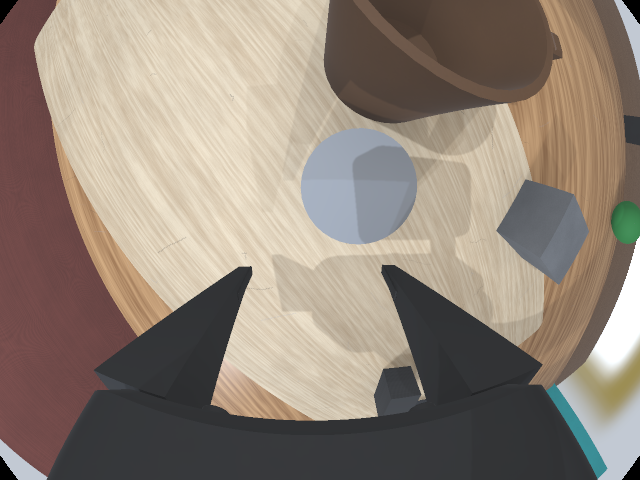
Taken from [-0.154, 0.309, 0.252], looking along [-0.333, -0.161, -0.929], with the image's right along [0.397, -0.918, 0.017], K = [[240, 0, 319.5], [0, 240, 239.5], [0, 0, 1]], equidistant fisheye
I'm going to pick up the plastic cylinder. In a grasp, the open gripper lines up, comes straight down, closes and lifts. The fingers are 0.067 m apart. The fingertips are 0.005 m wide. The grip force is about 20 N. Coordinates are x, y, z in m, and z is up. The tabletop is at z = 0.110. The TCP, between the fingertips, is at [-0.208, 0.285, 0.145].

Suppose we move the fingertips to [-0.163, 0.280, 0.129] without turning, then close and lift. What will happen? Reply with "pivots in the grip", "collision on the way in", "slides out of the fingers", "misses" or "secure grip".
secure grip

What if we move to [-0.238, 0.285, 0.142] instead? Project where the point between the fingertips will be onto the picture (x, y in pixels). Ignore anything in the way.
[296, 309]

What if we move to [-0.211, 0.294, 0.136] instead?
[299, 261]

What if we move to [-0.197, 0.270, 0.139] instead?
[351, 257]

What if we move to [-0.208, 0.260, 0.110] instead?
[351, 256]

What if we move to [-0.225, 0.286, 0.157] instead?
[301, 309]
